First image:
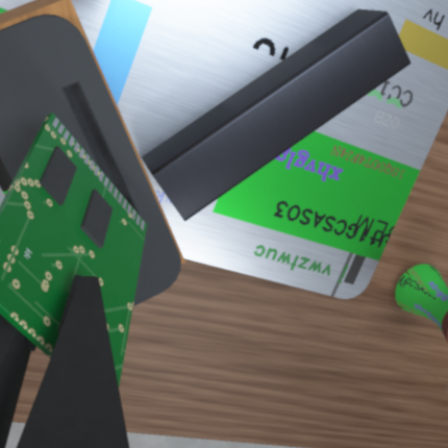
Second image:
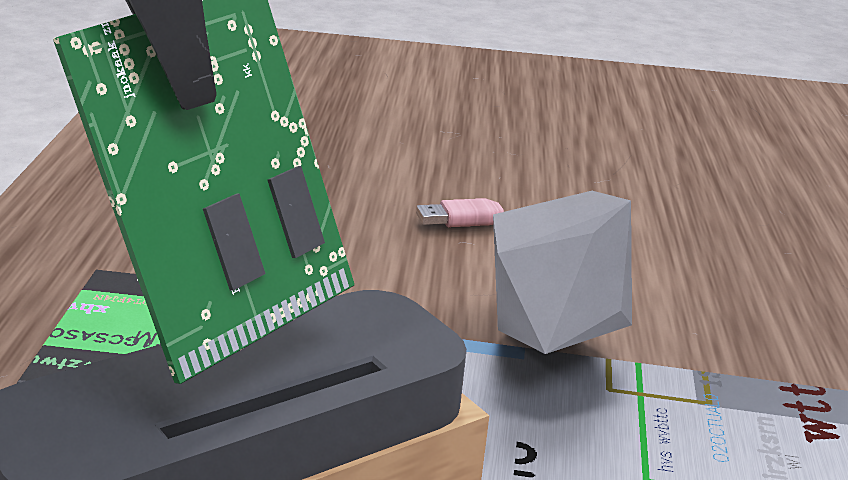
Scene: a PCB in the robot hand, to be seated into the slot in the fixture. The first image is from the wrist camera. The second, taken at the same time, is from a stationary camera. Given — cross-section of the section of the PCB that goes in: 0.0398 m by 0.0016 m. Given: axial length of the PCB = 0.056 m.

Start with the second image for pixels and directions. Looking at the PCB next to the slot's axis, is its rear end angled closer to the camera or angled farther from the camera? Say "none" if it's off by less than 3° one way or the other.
farther

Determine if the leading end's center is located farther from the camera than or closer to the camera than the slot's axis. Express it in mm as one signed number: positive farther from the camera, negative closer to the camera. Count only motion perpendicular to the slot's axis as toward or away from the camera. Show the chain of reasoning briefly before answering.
The second image: leading end at (270, 331), slot at (276, 394)
The first image: leading end at (100, 172), slot at (103, 156)
Let g be the gap along the axis, d the offset away from the second image's camera, and s the offset to the right in the second image
s ≈ -1.3 mm
In the second image it looks 10.5 mm out along the axis: 0.82 g + 0.57 d = 10.5
In the first image it looks -2.3 mm across the axis (right is positive): -0.89 d + 0.46 s = -2.3
Solving: g = 11.5 mm, d = 1.9 mm
Answer: 1.9

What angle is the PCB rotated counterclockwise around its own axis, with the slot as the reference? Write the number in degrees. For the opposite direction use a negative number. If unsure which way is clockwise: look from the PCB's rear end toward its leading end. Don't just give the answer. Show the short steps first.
Across its leading end, its midline runs from (178, 383) to (351, 285)
Matched to the slot, that would run from (165, 380) to (366, 287)
So it's rolled about 13° counterclockwise
Answer: 13

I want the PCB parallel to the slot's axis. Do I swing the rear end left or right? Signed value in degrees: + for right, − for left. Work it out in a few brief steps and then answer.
Leading end at (270, 331)
30 mm back along its center line: (215, 163)
If it were straight, that would be at (274, 168)
The difference has a component of 60.8 px left
At about 6.32 px/mm, that's 60.8 / 6.32 = 9.6 mm
Its rear end leans asin(9.6 / 30) = 19° that way, so its leading end points right
Answer: 19

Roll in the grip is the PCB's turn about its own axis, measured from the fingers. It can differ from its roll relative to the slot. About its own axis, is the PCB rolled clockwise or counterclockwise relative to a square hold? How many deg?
counterclockwise, 32°

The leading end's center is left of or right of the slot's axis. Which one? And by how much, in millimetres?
left, 1.3 mm
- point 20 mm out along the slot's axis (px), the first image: (112, 178)
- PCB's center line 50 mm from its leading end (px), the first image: (53, 322)
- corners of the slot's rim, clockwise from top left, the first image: (64, 89), (77, 84), (138, 217), (127, 222)
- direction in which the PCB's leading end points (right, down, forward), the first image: [0.02, -0.53, 0.85]
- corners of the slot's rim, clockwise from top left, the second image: (159, 424), (372, 358), (382, 367), (168, 436)
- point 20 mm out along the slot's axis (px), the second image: (279, 293)
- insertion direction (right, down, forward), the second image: [-0.08, 0.89, 0.44]
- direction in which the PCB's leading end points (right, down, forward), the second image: [0.27, 0.93, 0.25]
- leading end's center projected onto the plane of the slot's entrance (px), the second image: (269, 388)
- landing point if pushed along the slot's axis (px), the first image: (95, 160)

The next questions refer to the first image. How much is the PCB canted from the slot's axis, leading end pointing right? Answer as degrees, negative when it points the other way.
20

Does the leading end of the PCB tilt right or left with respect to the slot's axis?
right
